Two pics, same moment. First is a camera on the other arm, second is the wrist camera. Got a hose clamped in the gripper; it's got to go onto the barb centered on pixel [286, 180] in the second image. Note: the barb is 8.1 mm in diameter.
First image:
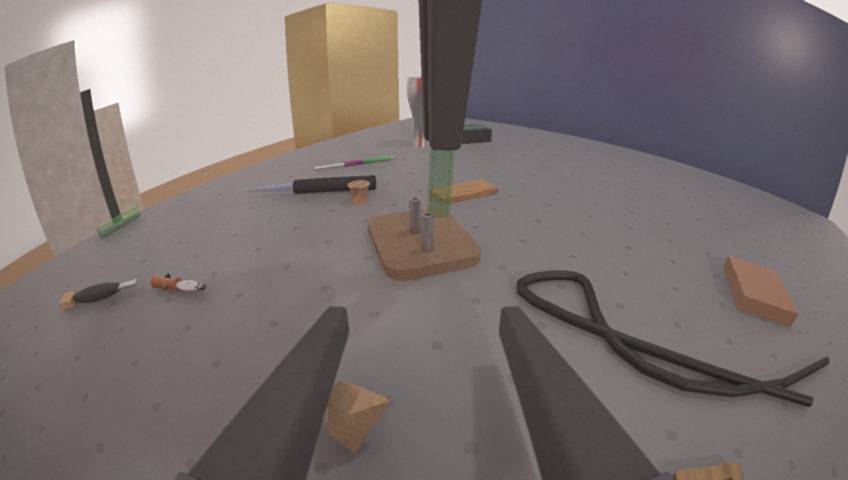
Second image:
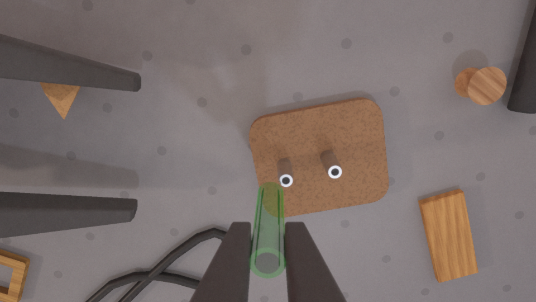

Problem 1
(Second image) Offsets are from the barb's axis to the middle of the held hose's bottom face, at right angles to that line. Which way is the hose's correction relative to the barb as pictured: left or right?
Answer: Right

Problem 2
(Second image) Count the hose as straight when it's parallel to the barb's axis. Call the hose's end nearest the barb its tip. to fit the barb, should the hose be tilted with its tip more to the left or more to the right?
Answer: left

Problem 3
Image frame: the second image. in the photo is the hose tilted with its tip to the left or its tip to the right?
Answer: right

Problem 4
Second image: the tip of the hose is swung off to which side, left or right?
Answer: right

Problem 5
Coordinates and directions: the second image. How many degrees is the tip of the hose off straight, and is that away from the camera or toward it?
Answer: 2°, toward the camera

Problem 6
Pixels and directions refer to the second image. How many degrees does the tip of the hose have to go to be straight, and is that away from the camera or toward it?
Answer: 2°, away from the camera

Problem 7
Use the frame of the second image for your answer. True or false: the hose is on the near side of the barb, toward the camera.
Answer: False

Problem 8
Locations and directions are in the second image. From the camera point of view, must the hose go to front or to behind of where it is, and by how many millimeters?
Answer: To front, 4.3 mm
